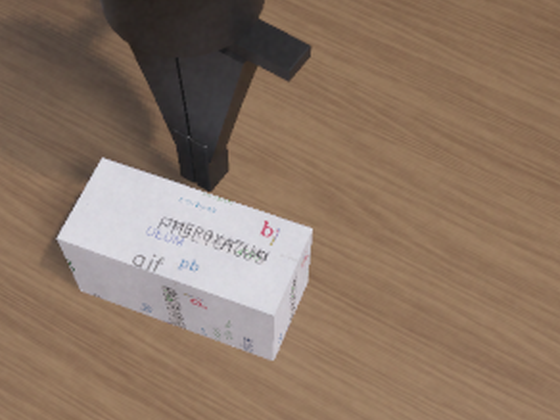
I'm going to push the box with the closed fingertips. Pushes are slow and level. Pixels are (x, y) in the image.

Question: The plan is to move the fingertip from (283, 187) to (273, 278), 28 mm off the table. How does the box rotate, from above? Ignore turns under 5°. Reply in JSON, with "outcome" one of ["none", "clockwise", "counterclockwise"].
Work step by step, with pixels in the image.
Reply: In the image, it goes mostly down.
The center of mass is at (189, 261). Projected to the push's height, it's at (188, 256).
The push's line passes right of the center of mass.
Pushing down, right of the center of mass, turns it clockwise.
Answer: {"outcome": "clockwise"}
